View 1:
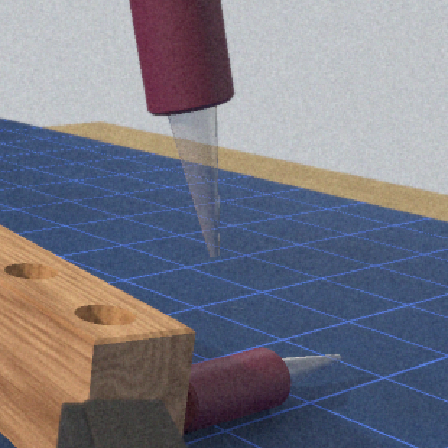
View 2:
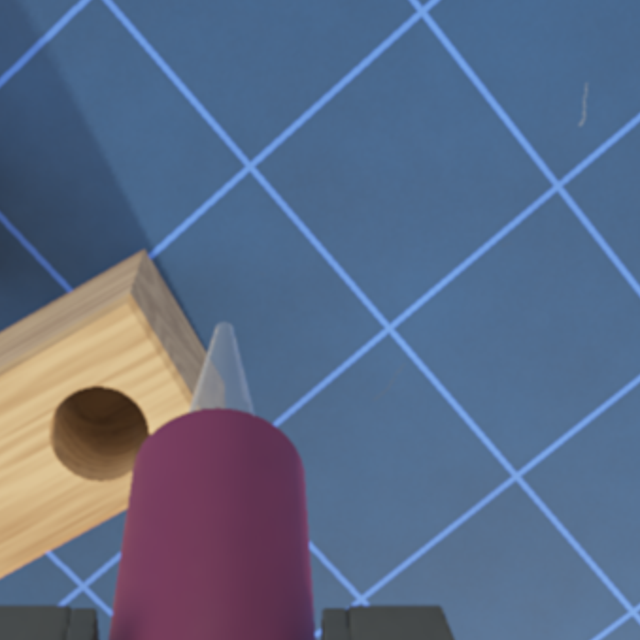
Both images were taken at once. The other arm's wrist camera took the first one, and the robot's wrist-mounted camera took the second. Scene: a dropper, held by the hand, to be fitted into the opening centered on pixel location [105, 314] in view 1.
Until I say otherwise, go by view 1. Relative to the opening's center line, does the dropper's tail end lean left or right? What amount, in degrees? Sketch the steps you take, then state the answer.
Leading end at (214, 255)
50 mm back along its center line: (180, 40)
If it were straight, that would be at (243, 35)
The difference has a component of 62.1 px left
At about 4.76 px/mm, that's 62.1 / 4.76 = 13.0 mm
Its tail end leans asin(13.0 / 50) = 15° that way, so its leading end points right
Answer: Left, 15°
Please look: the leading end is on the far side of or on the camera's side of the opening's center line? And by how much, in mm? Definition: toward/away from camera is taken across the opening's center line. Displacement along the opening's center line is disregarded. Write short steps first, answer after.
View 1: leading end at (214, 255), opening at (105, 314)
View 2: leading end at (224, 329), opening at (99, 434)
Let g be the gap along the axis, d the offset away from view 1's camera, and s the offset to the right in view 1
s ≈ 24.3 mm
In view 1 it looks 16.3 mm out along the axis: 0.95 g + 0.33 d - 0.02 s = 16.3
In view 2 it looks 12.1 mm across the axis (right is positive): -0.99 d - 0.17 s = 12.1
Solving: g = 23.4 mm, d = -16.4 mm
Answer: Camera's side, 16.4 mm
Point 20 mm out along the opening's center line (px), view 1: (112, 240)
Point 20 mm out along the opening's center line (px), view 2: (87, 476)
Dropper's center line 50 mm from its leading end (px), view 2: (215, 560)
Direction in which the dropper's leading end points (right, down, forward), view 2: [0.00, -0.56, 0.83]
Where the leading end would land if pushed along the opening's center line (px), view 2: (222, 296)
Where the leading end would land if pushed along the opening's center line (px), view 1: (202, 348)
